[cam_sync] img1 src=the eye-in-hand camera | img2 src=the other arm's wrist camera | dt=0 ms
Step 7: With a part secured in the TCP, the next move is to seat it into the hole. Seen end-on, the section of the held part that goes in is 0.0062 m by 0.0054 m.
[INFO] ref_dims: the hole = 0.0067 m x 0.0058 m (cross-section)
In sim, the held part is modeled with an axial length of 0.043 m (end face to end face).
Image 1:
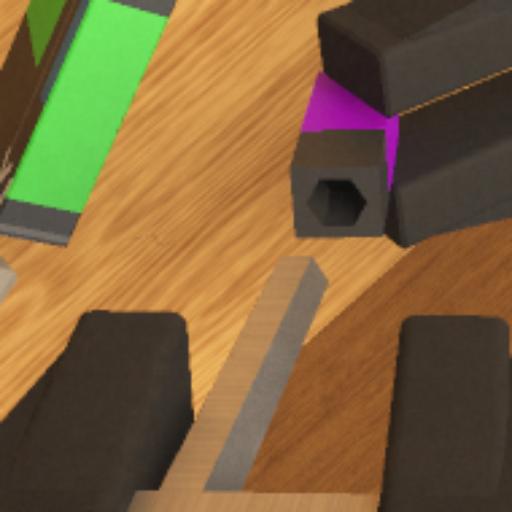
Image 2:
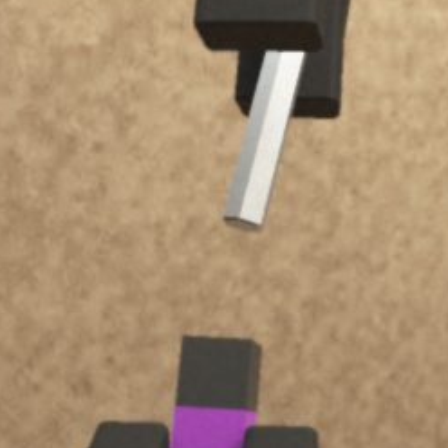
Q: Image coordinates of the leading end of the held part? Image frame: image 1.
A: (298, 280)

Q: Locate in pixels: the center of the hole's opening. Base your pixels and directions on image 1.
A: (336, 202)

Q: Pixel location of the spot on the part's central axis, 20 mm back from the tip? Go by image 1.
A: (248, 386)

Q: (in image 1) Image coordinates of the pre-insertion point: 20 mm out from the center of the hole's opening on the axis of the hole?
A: (311, 314)

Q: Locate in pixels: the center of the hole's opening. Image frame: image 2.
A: (223, 341)

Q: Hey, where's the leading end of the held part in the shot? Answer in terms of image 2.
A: (242, 226)

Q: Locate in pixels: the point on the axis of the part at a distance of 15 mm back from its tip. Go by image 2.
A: (267, 126)

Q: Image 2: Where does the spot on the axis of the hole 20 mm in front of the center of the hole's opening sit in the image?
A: (236, 190)

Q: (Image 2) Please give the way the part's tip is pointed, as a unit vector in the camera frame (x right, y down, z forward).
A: [-0.22, 0.91, -0.36]

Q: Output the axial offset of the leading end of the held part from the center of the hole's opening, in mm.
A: 16

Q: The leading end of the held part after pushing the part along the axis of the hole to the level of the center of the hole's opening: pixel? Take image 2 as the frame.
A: (232, 342)

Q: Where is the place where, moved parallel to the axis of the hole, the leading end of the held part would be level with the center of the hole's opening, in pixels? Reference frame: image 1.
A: (319, 196)

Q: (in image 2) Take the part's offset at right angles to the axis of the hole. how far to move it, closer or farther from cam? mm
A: closer, 2 mm

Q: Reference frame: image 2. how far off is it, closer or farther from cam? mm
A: farther, 2 mm

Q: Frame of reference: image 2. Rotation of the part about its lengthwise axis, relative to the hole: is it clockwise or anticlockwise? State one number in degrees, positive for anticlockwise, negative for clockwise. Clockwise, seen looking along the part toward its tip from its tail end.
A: 1

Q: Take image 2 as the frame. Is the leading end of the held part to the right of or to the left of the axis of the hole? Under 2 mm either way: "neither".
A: neither

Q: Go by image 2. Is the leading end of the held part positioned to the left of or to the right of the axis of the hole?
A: right

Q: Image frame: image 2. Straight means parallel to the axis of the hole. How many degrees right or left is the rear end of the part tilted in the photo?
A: 9° right.

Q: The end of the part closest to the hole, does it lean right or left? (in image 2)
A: It leans left.

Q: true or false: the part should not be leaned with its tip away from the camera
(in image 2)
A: false

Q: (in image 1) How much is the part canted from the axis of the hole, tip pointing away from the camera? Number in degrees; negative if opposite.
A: 8
